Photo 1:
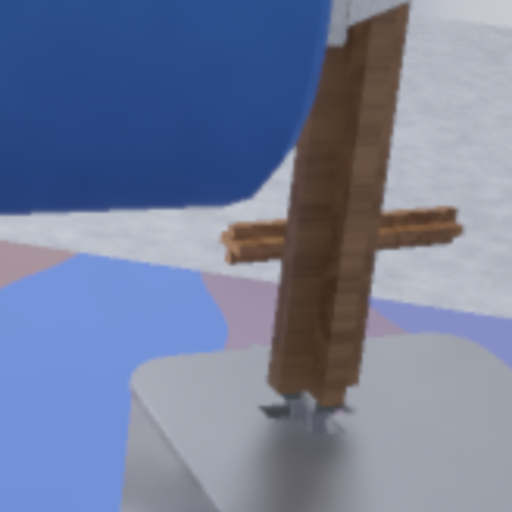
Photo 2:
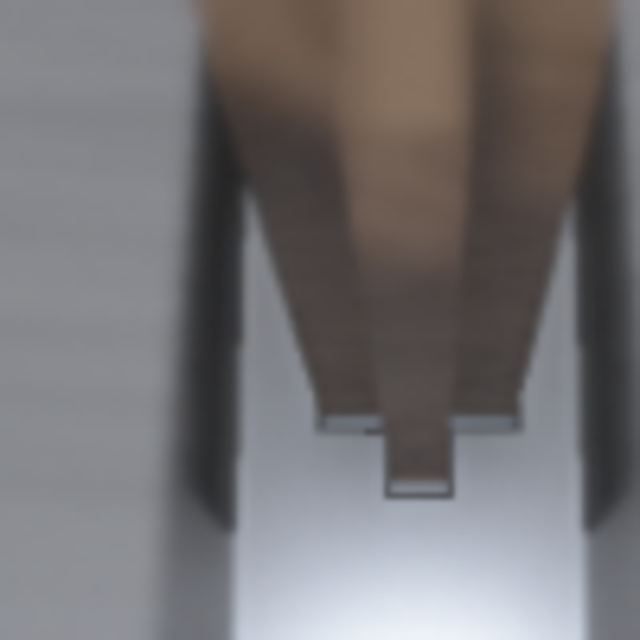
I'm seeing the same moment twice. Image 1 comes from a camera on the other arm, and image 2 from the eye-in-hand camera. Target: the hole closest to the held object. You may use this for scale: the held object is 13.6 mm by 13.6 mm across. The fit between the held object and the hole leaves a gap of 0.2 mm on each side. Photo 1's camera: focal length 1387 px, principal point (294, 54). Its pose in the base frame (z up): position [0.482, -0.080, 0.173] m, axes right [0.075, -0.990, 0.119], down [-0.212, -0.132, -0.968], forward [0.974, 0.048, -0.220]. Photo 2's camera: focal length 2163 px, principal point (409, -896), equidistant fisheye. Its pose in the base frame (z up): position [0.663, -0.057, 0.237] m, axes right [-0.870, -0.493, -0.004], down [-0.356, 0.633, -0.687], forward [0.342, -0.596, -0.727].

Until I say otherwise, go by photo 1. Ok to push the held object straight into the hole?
Yes. It's lined up and straight, so push it straight in.
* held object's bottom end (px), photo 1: (312, 384)
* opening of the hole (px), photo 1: (309, 409)
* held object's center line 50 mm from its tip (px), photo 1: (354, 63)
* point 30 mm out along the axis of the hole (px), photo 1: (334, 223)
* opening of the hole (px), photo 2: (419, 400)
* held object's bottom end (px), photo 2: (418, 391)
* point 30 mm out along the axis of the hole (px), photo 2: (418, 324)
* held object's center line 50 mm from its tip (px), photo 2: (413, 233)
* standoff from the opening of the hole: 4.2 mm
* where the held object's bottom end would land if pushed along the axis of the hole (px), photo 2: (418, 400)
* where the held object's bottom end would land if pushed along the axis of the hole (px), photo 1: (309, 409)
